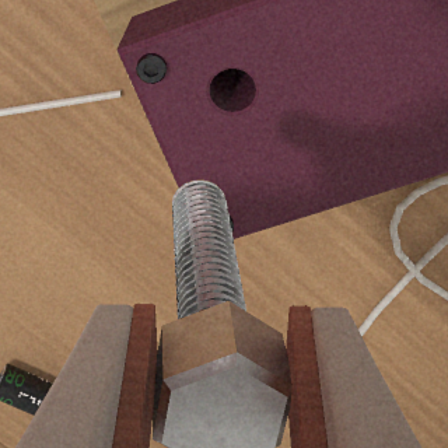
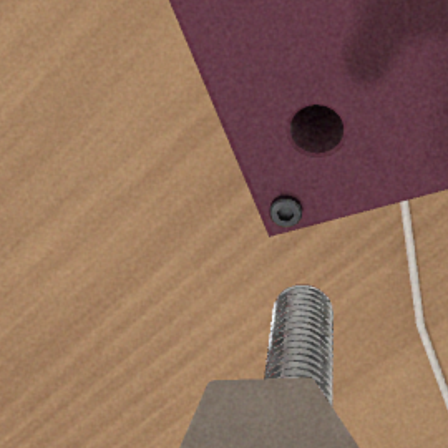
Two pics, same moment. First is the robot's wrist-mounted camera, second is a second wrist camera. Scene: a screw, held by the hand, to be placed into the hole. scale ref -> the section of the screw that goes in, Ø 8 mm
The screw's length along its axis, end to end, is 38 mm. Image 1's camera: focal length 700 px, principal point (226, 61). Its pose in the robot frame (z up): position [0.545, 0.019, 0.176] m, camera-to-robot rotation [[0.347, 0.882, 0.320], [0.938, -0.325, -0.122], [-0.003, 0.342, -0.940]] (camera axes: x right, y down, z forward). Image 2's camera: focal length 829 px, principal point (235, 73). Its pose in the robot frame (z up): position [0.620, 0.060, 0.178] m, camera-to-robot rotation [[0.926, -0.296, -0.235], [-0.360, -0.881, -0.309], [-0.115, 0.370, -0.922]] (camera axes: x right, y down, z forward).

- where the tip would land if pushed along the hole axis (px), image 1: (207, 88)
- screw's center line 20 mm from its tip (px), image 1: (209, 293)
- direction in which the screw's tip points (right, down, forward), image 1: [-0.10, -0.34, 0.93]
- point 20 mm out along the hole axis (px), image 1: (233, 135)
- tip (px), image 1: (199, 202)
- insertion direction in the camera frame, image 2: [0.12, -0.37, 0.92]
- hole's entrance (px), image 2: (316, 130)
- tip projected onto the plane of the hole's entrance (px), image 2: (312, 156)
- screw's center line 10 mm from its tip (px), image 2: (300, 355)
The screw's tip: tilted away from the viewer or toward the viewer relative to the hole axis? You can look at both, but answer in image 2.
away
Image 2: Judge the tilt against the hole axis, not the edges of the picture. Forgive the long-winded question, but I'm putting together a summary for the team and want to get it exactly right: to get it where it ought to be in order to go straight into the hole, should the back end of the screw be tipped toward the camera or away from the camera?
Away
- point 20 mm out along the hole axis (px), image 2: (313, 187)
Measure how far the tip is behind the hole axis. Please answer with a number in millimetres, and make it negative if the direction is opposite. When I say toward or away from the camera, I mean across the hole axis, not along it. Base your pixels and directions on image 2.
5
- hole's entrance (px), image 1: (232, 91)
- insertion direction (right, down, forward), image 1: [0.00, -0.34, 0.94]
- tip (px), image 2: (303, 309)
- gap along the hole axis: 43 mm
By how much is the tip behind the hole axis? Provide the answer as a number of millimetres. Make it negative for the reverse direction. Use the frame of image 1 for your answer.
0
